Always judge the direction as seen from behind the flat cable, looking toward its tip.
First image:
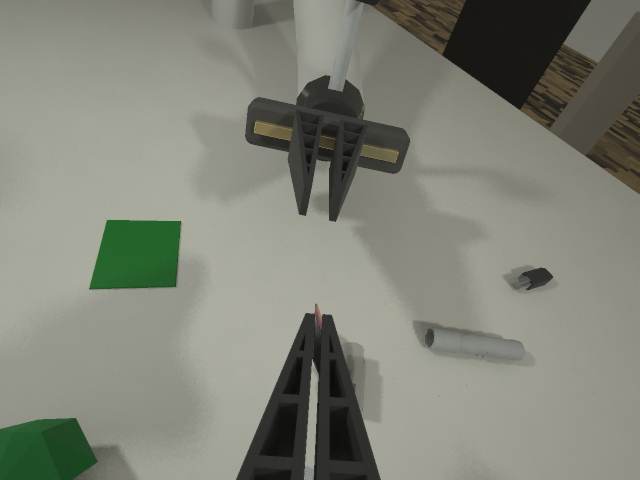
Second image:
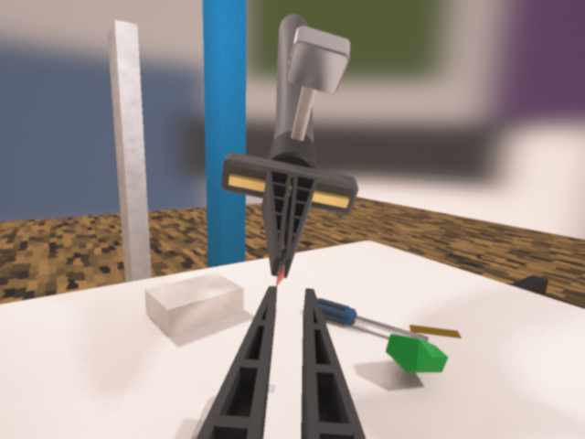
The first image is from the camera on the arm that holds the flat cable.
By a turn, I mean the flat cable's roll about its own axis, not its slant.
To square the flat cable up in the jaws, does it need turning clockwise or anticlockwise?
clockwise

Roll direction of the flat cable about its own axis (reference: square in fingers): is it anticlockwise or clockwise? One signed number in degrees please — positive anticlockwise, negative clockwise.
20
